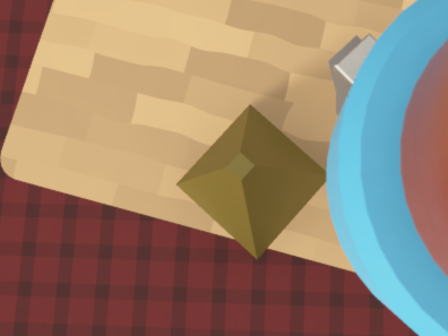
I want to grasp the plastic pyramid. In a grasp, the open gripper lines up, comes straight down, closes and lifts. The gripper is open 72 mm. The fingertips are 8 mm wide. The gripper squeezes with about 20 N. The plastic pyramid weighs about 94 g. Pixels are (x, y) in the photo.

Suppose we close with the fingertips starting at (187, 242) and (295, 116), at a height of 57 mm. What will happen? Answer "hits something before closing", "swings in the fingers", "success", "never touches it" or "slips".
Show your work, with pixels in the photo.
Way in: clear.
The fingers overlap it by 20 mm from their tips.
Width at the pads: 20 mm
Once gripped, the pads press on it about 20° from head-on.
Weight: about 94 g
Center of mass: (250, 176), 2 mm horizontally from the middle of where it's gripped
The pads can hold that.
Answer: success
